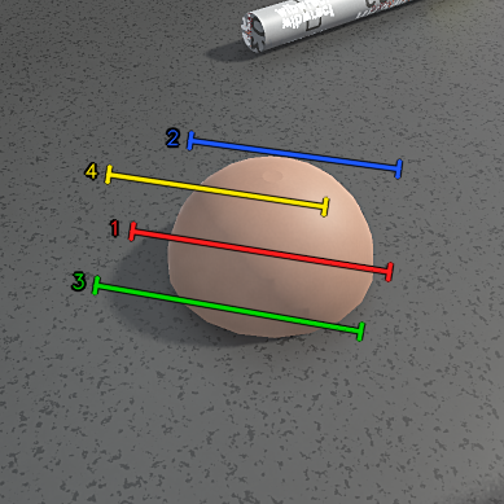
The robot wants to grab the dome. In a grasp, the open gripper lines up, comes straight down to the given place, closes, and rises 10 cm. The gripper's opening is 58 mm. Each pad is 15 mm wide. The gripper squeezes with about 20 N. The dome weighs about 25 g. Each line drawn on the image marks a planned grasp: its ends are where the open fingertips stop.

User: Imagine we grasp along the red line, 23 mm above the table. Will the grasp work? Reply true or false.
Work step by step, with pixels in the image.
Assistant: Open fingertips: [132, 231] and [389, 271]
Way in: clear.
Between the pads: nothing. They close 1 mm short of it.
Answer: false
